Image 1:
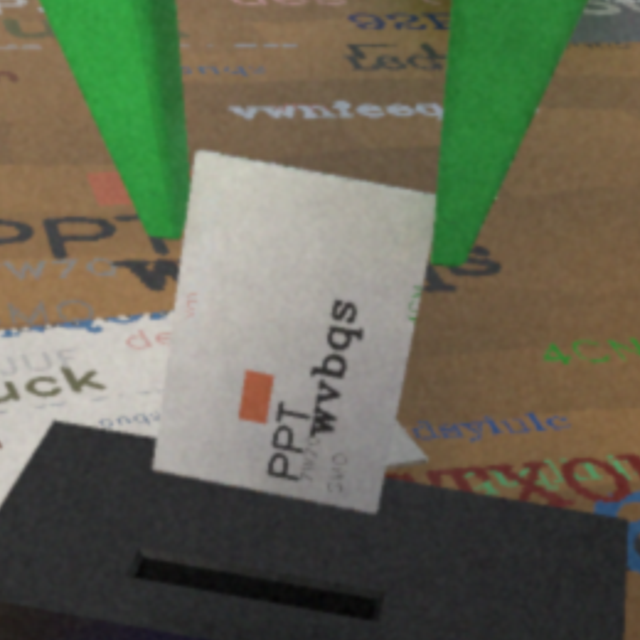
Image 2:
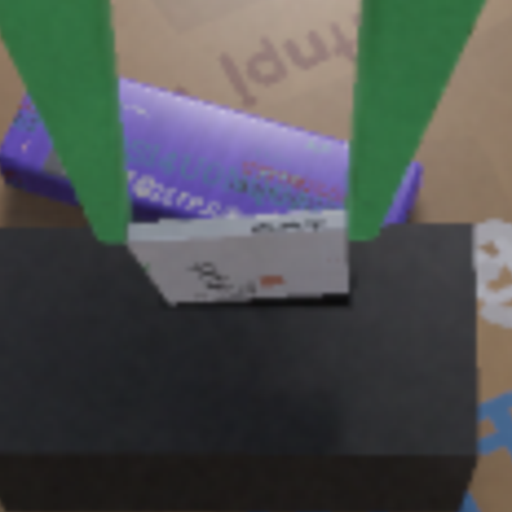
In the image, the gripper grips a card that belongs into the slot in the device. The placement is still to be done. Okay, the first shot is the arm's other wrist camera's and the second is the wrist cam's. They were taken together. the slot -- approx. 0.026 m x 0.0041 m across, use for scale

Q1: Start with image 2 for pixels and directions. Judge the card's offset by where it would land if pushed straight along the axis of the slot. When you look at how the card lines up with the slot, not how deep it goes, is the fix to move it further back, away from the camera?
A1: Yes
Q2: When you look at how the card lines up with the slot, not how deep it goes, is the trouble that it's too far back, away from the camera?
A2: No
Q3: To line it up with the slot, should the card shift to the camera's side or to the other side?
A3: the other side
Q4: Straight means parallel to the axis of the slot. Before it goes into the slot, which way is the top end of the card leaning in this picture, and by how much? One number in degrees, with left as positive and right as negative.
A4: 3.7°
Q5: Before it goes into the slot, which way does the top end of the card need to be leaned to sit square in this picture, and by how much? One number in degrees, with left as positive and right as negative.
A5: -3.7°
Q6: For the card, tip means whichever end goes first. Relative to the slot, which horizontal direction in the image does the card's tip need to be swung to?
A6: Left
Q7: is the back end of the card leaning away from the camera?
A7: no
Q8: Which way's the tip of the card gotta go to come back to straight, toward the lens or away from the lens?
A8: Toward
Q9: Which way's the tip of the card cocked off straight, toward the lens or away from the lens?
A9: Away
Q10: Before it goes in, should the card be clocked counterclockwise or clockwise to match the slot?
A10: clockwise
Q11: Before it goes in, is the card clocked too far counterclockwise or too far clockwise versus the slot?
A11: counterclockwise
